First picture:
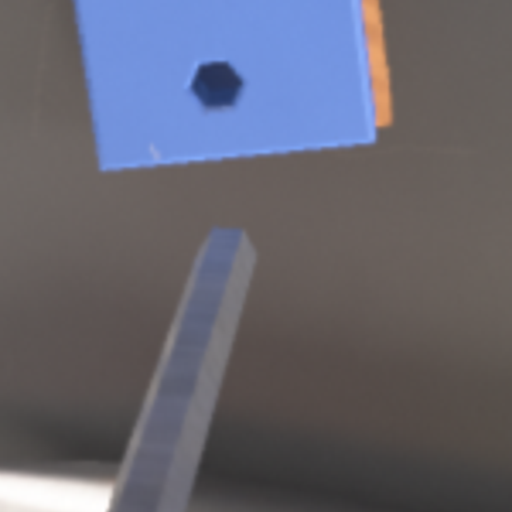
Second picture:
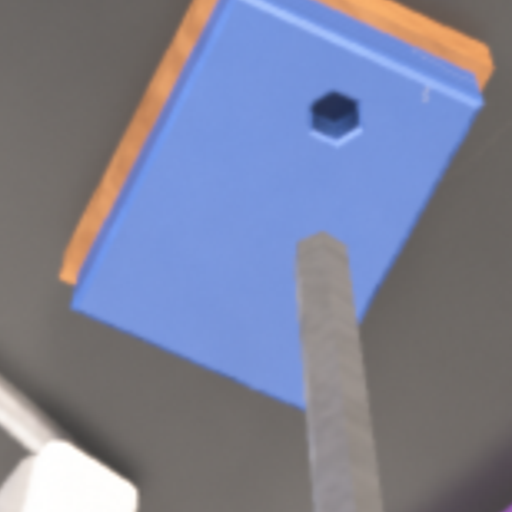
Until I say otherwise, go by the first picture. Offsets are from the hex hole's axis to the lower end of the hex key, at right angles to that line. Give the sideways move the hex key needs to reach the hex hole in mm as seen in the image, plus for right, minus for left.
-4.0 mm
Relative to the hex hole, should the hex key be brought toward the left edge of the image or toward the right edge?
It should be brought toward the left edge.
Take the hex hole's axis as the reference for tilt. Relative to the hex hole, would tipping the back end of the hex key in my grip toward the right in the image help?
Yes
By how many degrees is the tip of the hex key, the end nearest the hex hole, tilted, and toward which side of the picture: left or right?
3.3° to the right
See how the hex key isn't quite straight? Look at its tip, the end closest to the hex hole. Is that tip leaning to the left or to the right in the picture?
Right
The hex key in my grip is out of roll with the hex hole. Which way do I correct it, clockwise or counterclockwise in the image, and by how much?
Counterclockwise, by 9.4°.
